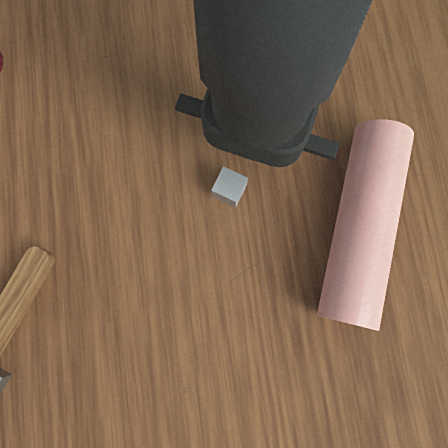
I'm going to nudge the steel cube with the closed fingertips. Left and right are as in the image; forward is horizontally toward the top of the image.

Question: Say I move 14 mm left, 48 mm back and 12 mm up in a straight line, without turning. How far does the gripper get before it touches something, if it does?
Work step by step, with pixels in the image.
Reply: Path of the gripper's tip: (251, 152) to (233, 209)
Height above the table: 8 mm to 21 mm
After 16 mm, a finger hits the steel cube at (233, 171).
Answer: About 16 mm
